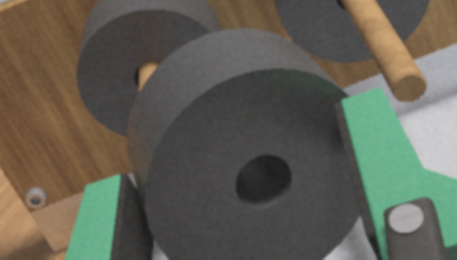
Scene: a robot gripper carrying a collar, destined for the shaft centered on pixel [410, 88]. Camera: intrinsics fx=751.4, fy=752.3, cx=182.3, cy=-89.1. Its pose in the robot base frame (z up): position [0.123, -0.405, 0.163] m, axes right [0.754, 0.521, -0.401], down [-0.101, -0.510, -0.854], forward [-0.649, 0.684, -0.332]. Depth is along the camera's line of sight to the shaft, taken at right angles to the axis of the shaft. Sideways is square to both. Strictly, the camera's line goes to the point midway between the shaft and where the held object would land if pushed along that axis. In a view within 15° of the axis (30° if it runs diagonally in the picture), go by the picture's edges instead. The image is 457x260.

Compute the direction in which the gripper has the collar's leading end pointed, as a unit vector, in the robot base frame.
[-0.77, 0.64, -0.05]
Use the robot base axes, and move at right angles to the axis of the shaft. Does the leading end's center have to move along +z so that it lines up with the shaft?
No
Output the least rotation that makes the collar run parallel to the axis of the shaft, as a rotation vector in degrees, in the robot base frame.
[2, 2, -13]
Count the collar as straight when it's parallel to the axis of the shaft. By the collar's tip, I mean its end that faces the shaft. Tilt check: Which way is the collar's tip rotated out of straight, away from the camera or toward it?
The tip is rotated 3.2° away from the camera.
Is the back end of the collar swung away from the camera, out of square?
No
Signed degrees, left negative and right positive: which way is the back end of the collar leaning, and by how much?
+12.6°
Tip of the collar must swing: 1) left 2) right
2
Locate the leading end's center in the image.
(231, 128)
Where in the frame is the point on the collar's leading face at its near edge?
(191, 40)
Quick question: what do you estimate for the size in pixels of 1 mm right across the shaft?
4.8
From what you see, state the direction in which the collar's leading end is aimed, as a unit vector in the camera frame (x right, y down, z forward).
[-0.23, -0.21, 0.95]
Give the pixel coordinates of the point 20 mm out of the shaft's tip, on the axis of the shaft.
(445, 148)
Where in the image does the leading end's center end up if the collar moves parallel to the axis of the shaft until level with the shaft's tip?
(226, 97)
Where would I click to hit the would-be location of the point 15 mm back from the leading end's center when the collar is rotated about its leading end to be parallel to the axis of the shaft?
(240, 180)
